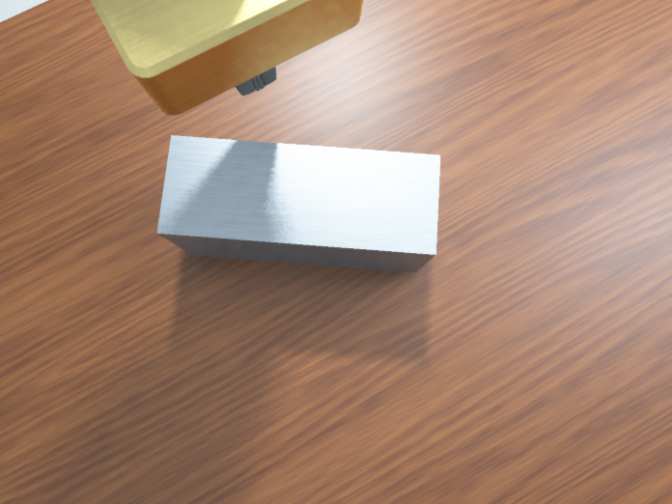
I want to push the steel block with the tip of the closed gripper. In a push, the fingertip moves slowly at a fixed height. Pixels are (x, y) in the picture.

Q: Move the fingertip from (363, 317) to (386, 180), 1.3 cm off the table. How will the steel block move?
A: It slides, and turns counterclockwise by about 50° (seen from above).
